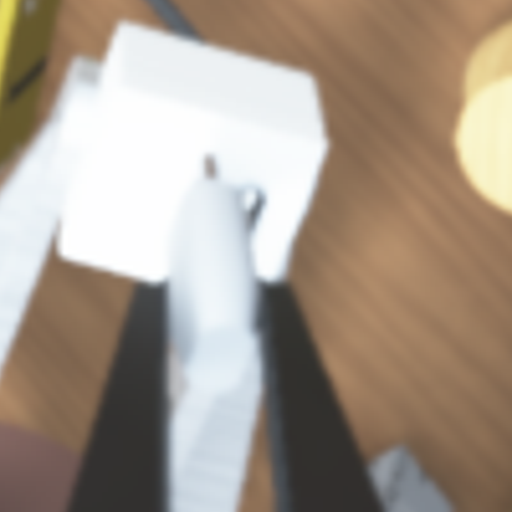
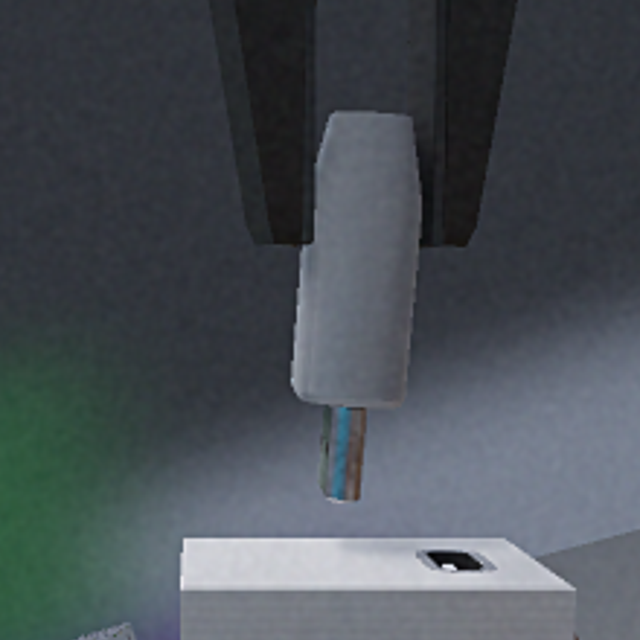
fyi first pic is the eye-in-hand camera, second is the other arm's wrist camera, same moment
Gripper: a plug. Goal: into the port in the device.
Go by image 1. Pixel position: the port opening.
(244, 220)

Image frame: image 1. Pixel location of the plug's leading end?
(199, 179)

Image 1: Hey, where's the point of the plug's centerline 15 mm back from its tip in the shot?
(209, 272)

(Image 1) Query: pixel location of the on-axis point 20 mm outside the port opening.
(254, 335)

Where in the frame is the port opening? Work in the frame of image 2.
(454, 560)

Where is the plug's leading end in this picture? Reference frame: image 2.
(338, 493)

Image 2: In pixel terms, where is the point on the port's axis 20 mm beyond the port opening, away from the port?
(459, 269)

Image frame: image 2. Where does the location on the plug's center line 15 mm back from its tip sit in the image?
(355, 286)

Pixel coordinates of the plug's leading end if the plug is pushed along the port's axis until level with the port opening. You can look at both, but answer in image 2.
(337, 548)

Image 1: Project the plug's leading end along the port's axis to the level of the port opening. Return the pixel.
(198, 159)

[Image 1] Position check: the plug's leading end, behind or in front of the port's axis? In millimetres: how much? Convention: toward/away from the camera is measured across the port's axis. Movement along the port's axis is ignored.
8.5 mm in front

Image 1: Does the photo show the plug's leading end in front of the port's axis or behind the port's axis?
in front

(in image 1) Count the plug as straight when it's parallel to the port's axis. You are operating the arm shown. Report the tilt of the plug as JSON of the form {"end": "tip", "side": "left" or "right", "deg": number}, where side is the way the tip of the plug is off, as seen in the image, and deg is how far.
{"end": "tip", "side": "left", "deg": 2}

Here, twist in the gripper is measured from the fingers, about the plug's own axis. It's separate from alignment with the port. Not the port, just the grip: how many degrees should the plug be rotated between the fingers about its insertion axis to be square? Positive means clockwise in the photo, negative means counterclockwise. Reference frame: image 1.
-17°

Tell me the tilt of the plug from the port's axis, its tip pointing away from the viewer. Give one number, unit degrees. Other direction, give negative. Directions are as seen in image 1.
-5

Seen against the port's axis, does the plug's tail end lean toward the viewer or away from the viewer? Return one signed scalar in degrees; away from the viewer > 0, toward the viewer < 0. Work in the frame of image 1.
5

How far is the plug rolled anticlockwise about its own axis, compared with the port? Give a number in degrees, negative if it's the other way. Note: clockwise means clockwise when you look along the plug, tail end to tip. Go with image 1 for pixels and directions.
1

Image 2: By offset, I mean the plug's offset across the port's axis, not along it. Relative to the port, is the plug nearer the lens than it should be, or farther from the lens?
Farther

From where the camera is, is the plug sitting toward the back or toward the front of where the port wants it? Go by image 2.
back

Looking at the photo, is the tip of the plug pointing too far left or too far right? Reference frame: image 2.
It's pointing too far left.

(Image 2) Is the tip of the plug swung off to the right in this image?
No.
